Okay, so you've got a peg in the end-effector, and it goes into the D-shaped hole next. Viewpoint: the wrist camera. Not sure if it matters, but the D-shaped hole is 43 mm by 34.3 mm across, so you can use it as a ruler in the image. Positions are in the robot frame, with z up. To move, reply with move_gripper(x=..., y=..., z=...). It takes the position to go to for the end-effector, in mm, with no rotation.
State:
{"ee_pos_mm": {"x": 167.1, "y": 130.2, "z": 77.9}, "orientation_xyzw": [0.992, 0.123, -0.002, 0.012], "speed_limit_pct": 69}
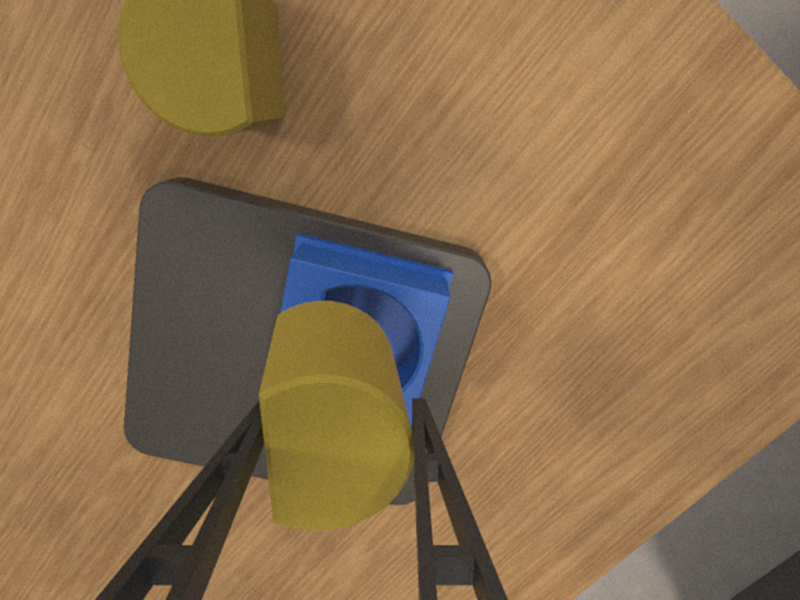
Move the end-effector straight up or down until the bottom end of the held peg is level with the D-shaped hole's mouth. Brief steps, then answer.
Now at {"x": 167.1, "y": 130.2, "z": 77.9}
Move by {"x": 0.0, "y": 0.0, "z": -17.5}
x: 167.1 + 0.0 = 167.1
y: 130.2 + 0.0 = 130.2
z: 77.9 - 17.5 = 60.4
Answer: move_gripper(x=167.1, y=130.2, z=60.4)
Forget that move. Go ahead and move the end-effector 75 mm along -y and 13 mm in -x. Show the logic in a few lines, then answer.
Now at {"x": 167.1, "y": 130.2, "z": 77.9}
Move by {"x": -13.0, "y": -75.0, "z": 0.0}
x: 167.1 - 13.0 = 154.1
y: 130.2 - 75.0 = 55.2
z: 77.9 + 0.0 = 77.9
Answer: move_gripper(x=154.1, y=55.2, z=77.9)
